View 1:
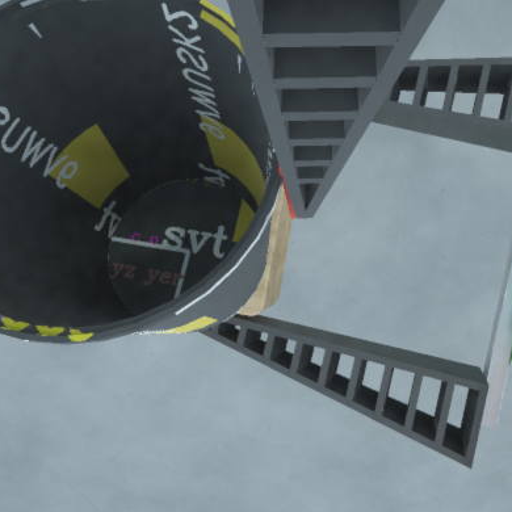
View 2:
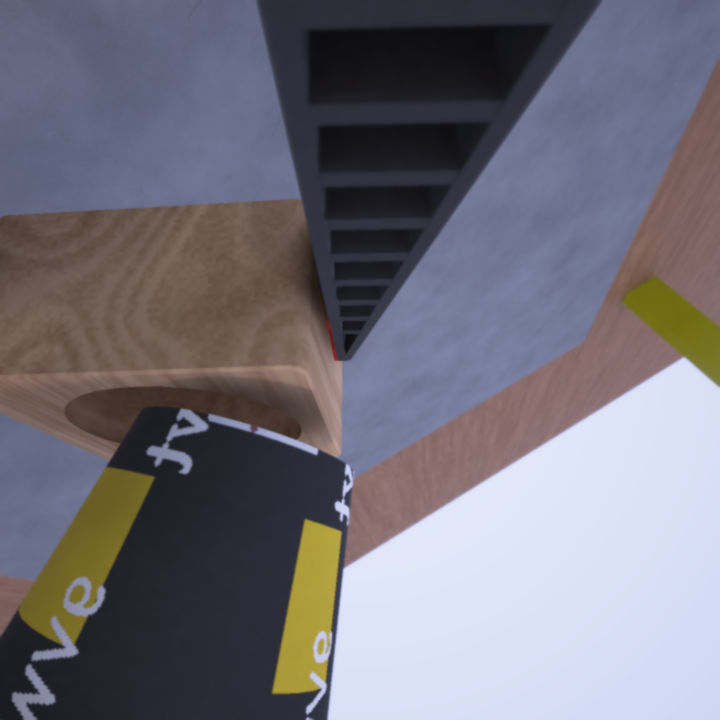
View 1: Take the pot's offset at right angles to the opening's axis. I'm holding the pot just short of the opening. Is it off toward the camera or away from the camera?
It's off toward the camera.

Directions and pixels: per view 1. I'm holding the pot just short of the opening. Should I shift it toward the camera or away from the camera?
I should shift it away from the camera.

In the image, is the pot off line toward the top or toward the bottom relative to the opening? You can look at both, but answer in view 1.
Toward the bottom

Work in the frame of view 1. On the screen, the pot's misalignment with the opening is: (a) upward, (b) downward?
(b) downward

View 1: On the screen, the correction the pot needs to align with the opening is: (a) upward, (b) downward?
(a) upward

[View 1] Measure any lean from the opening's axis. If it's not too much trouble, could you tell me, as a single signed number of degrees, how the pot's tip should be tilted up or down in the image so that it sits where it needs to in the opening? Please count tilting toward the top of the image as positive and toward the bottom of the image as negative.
+14°
